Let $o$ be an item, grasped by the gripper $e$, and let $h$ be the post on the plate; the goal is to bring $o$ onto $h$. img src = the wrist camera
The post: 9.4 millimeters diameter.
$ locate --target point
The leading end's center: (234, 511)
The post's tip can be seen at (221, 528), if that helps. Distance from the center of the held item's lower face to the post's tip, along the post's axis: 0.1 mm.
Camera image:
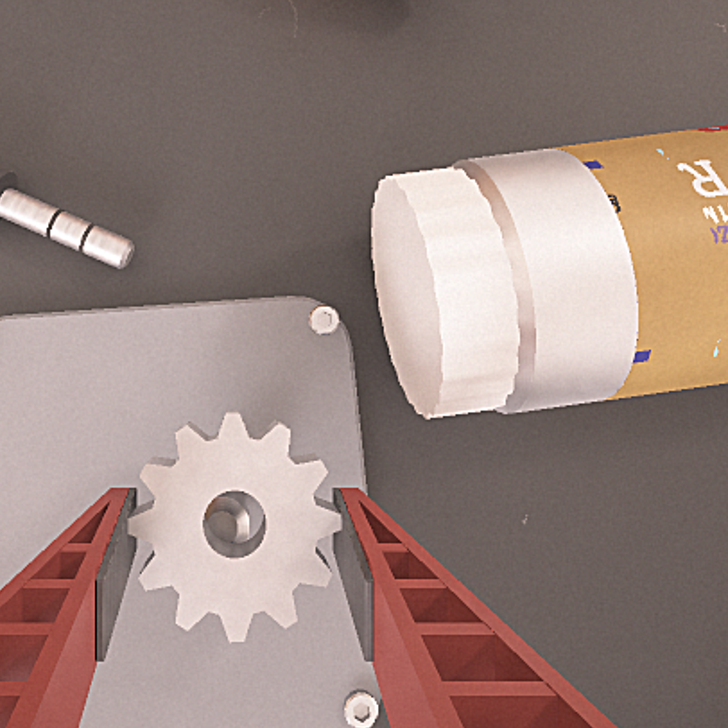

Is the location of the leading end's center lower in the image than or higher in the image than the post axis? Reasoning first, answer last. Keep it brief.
Leading end at (234, 511), post at (221, 528)
Gap along the axis ≈ 0.1 mm
Pushed straight on, it lands at (234, 511)
Its miss has a component of 16.7 px toward the top of the picture
Scale that way ≈ 6.4 px/mm
Offset = 16.7 / 6.4 = 2.6 mm
Final answer: Higher
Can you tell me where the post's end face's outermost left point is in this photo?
(205, 528)
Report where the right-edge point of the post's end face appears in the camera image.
(237, 528)
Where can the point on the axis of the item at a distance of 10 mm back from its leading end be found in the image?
(234, 524)
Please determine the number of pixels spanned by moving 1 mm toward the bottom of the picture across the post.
6.4
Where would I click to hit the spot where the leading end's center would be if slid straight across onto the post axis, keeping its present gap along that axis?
(221, 528)
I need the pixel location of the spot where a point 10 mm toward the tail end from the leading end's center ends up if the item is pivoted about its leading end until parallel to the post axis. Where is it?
(234, 524)
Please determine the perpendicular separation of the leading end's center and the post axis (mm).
3.4 mm
